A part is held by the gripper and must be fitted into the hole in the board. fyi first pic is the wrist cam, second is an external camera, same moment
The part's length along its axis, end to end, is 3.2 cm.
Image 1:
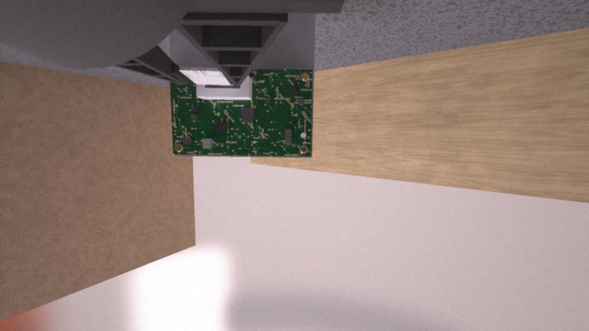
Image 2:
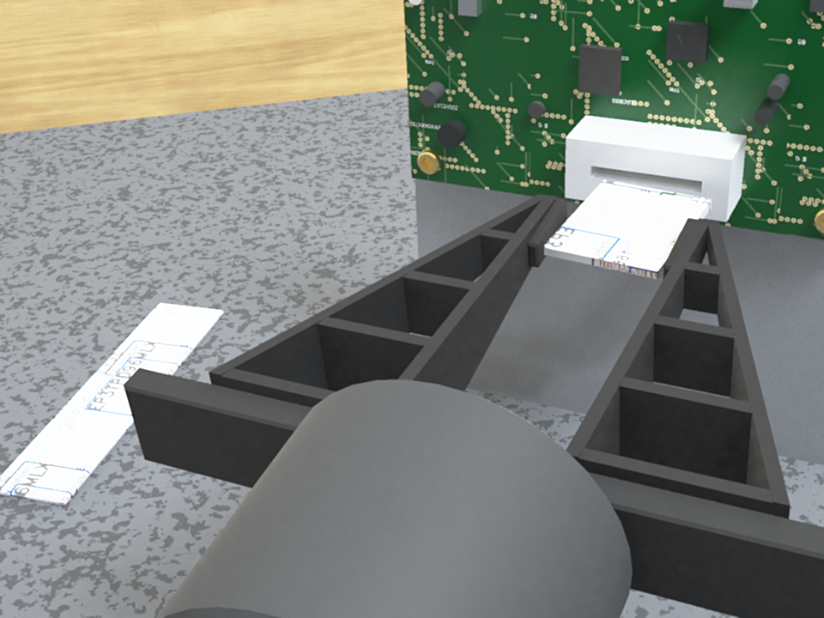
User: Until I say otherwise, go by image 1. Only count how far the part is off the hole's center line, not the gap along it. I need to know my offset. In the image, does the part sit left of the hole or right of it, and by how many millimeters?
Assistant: Left of it, 3.8 mm
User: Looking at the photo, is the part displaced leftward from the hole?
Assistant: Yes
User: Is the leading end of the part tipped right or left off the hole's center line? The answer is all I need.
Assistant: Left
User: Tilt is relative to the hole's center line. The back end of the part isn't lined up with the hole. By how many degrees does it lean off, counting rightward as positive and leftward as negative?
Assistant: +5°
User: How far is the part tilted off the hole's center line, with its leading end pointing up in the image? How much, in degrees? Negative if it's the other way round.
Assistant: -2
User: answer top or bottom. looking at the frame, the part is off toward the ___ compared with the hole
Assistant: top
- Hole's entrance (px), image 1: (222, 86)
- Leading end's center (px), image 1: (215, 83)
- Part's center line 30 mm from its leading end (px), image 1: (202, 70)
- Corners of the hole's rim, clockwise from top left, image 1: (204, 83), (240, 84), (240, 88), (204, 88)
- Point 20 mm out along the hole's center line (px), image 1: (213, 79)
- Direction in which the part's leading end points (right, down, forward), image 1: [-0.07, -0.07, 0.99]
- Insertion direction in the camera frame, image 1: [0.01, -0.12, 0.99]
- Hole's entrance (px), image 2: (645, 179)
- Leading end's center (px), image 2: (657, 193)
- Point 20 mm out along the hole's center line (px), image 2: (617, 217)
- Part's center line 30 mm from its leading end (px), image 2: (603, 258)
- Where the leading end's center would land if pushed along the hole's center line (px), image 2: (662, 185)
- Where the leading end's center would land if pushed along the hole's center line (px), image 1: (216, 84)
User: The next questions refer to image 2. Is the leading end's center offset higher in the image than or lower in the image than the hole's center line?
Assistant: Lower
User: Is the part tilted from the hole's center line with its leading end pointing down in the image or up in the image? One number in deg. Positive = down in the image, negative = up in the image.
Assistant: -3
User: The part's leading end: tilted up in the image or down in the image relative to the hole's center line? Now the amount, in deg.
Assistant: Up, 3°
